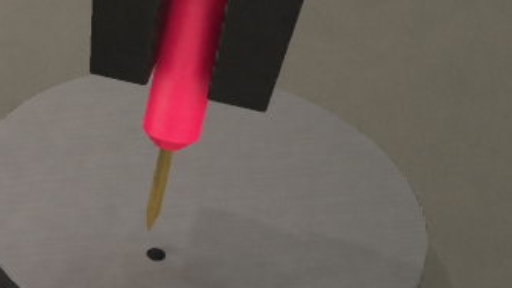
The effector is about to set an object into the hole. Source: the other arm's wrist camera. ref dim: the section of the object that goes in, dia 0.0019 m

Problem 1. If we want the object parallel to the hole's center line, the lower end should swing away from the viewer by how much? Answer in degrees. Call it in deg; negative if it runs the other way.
15.3
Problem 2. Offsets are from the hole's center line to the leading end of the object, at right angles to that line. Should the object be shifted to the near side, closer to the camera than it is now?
Yes
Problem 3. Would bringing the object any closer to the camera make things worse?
No
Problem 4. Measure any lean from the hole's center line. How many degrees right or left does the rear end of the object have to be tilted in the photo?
2.1° left.
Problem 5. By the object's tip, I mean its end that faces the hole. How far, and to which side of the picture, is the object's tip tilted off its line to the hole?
2.1° to the left
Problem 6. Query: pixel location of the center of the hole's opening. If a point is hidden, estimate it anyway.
(156, 254)
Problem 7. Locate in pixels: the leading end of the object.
(148, 230)
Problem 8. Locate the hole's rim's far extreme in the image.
(157, 248)
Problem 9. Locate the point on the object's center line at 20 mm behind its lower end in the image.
(178, 96)
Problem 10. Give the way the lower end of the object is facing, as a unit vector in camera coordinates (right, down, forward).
[-0.14, 0.89, 0.44]
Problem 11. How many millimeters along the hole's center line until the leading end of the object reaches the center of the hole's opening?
2.3 mm
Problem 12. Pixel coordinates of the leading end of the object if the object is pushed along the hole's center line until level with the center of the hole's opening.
(146, 243)
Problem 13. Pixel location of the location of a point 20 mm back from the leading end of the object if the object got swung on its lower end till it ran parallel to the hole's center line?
(169, 113)
